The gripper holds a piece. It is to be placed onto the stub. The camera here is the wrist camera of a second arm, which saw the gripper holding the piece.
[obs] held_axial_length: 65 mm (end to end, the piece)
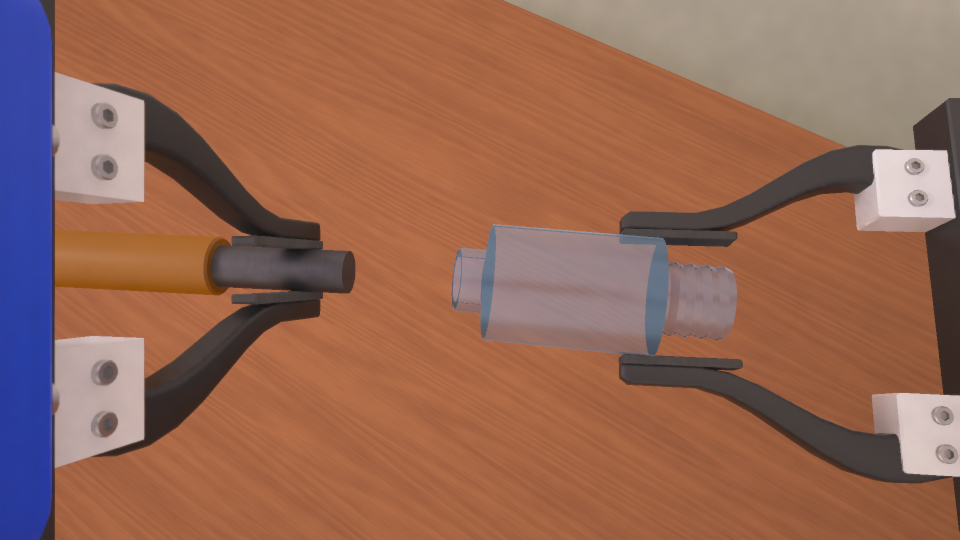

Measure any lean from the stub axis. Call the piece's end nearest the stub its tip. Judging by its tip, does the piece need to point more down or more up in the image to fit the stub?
down
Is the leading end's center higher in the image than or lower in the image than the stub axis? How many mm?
Lower, 0.4 mm
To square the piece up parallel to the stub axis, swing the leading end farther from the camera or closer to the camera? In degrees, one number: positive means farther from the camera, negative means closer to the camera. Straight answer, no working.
-0.4
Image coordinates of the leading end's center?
(457, 279)
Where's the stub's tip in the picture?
(349, 272)
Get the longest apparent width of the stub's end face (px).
43 px
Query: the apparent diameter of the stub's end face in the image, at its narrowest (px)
13 px
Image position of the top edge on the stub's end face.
(350, 250)
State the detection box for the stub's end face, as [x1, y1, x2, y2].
[341, 251, 355, 293]
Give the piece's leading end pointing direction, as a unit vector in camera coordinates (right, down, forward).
[-0.99, -0.09, 0.11]
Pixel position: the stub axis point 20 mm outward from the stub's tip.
(426, 276)
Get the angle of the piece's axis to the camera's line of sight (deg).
81.6°
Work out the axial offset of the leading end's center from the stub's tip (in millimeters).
27.5 mm
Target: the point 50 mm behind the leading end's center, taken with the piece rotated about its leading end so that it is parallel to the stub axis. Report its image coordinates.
(660, 289)
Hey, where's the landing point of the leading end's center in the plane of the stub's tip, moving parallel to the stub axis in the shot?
(351, 273)
